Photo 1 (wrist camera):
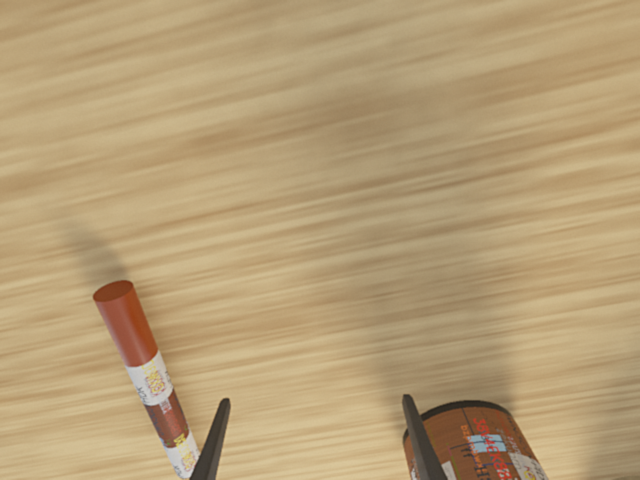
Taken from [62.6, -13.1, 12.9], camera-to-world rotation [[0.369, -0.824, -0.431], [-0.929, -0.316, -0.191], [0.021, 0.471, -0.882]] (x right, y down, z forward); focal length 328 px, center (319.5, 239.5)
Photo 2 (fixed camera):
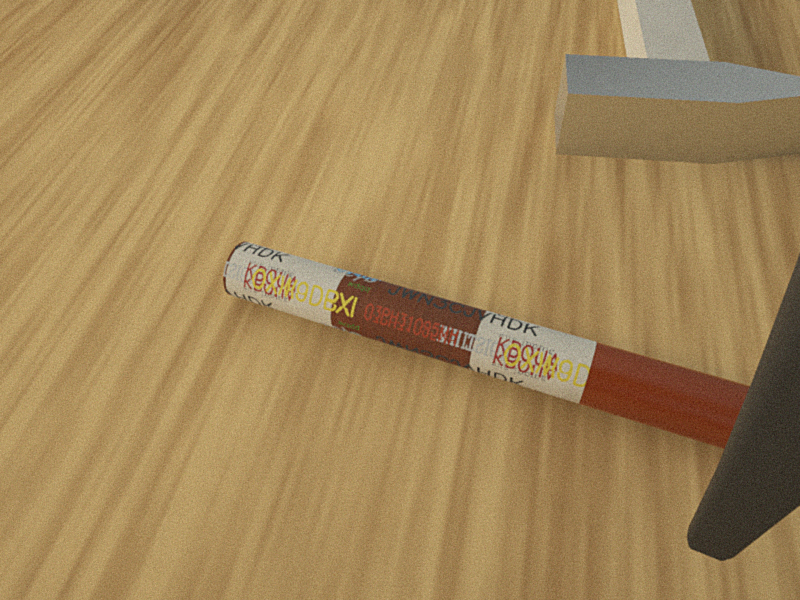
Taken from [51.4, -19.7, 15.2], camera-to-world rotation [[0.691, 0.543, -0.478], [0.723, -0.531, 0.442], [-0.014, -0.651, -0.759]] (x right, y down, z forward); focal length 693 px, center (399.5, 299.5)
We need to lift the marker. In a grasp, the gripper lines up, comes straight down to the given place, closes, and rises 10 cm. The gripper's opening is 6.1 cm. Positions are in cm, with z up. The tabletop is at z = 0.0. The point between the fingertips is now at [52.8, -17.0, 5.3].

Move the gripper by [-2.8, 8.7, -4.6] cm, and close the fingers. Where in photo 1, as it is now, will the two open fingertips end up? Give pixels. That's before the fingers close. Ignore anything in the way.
[52, 307] and [185, 305]

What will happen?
It's held firmly, and lifts cleanly.

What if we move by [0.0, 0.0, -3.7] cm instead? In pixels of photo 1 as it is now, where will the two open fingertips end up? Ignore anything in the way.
[248, 327] and [382, 325]

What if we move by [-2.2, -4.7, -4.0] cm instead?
[326, 377] and [443, 375]
